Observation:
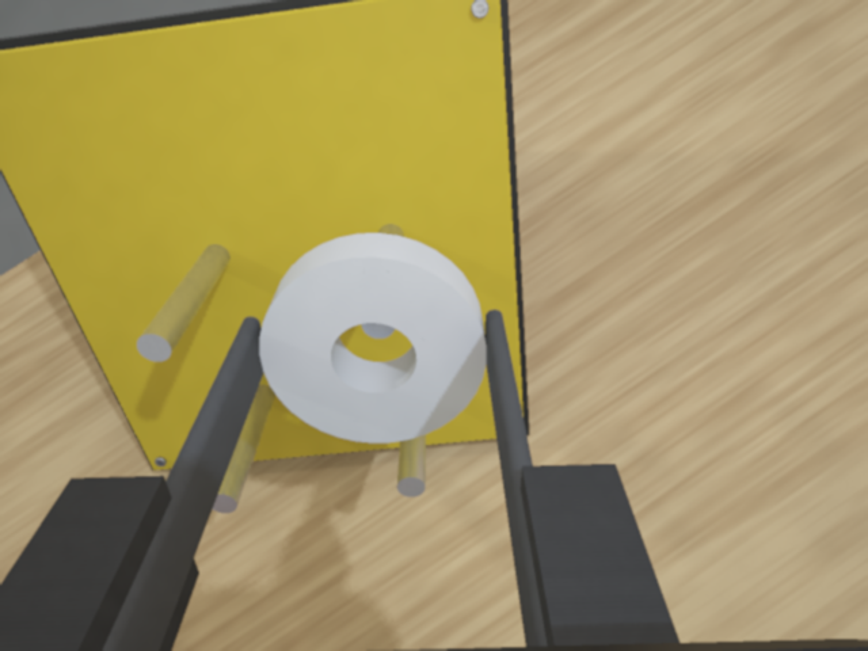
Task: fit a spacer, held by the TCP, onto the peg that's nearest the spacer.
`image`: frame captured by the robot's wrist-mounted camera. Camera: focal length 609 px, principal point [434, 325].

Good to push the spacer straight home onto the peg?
Yes. It's lined up and straight, so push it straight on.
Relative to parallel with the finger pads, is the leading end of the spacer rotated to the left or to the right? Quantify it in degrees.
0°
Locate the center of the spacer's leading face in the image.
[377, 329]
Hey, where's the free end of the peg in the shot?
[378, 324]
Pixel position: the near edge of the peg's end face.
[380, 309]
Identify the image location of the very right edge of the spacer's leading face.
[480, 343]
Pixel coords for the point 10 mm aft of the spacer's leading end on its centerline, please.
[374, 352]
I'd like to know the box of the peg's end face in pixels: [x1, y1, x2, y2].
[361, 309, 395, 338]
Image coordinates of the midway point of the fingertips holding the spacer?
[374, 336]
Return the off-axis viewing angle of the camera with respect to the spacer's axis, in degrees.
33°
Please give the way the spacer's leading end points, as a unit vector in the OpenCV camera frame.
[-0.01, -0.53, 0.85]
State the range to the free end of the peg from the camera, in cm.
15.2 cm
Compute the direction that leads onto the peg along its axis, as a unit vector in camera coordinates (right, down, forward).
[0.00, -0.53, 0.85]
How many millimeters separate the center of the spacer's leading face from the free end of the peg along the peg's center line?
1.8 mm
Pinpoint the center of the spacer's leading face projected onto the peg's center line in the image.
[378, 328]
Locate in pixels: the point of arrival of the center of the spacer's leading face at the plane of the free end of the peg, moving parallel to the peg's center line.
[378, 325]
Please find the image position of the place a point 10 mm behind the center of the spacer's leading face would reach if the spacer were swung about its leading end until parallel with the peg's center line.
[374, 352]
